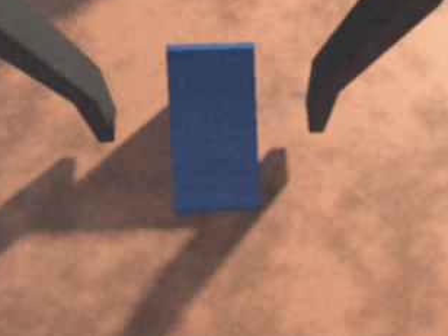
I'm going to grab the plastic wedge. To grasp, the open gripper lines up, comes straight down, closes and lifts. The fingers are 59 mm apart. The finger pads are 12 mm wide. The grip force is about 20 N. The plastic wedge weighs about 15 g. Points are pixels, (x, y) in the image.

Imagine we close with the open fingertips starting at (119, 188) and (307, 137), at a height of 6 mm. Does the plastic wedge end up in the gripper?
Yes.
